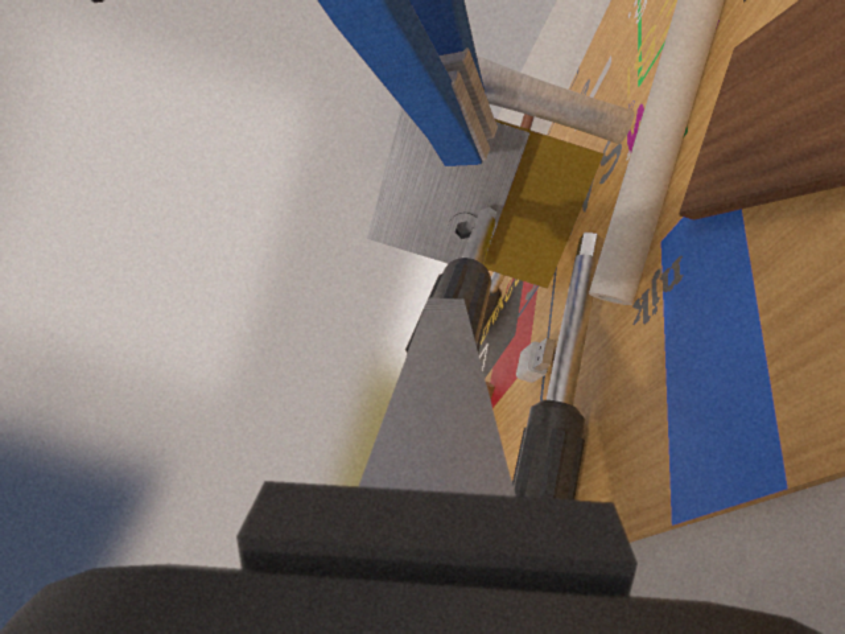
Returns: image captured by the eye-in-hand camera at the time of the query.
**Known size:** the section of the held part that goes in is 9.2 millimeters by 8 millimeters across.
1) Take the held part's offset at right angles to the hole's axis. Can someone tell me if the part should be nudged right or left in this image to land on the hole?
It should be nudged left.

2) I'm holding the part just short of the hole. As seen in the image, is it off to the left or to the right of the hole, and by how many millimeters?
To the right, 11.2 mm

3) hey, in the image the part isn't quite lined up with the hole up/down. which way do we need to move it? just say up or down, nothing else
down

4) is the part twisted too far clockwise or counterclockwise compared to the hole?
counterclockwise

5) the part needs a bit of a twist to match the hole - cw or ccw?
cw

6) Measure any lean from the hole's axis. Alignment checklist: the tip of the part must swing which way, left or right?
left

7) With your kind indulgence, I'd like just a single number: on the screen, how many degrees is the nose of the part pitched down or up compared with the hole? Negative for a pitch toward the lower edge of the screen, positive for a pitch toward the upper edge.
+9°

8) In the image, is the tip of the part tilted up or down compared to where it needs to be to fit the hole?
up
